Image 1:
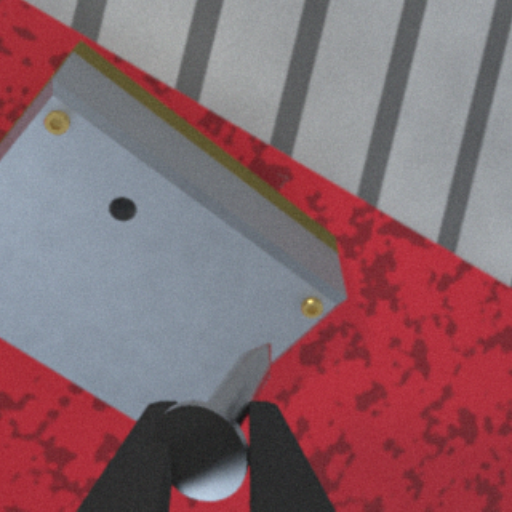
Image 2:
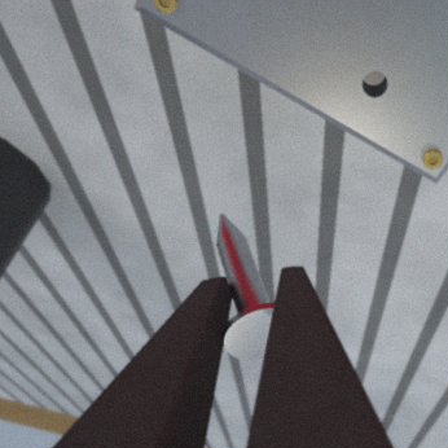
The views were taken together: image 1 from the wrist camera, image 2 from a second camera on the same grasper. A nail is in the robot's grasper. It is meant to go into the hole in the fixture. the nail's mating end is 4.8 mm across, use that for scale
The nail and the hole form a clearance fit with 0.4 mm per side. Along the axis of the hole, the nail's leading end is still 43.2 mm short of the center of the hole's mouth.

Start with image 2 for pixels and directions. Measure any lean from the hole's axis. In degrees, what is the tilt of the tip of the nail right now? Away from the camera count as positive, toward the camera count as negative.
-8°
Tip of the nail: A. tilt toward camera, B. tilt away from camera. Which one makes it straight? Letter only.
B
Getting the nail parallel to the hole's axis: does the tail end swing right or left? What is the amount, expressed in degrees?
Left, 22°
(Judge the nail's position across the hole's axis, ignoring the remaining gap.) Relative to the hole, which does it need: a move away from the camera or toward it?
toward
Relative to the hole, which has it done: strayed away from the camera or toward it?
away
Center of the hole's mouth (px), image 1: [122, 209]
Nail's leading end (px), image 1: [268, 345]
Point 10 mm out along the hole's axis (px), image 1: [114, 236]
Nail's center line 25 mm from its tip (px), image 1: [203, 445]
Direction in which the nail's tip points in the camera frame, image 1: [0.31, -0.14, 0.94]
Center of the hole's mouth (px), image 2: [375, 84]
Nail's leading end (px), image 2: [221, 215]
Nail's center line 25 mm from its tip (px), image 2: [260, 327]
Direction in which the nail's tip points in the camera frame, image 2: [-0.34, -0.71, 0.61]
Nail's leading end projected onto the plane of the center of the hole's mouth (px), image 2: [256, 121]
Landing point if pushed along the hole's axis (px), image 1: [261, 195]
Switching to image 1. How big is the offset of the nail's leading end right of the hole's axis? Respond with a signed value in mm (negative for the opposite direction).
27
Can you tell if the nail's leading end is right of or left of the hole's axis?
Right
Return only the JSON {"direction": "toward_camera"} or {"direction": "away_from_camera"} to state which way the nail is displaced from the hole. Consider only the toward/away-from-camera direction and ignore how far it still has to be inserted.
{"direction": "toward_camera"}
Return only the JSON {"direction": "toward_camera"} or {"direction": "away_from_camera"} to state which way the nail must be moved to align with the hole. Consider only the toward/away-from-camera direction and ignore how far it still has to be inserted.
{"direction": "away_from_camera"}
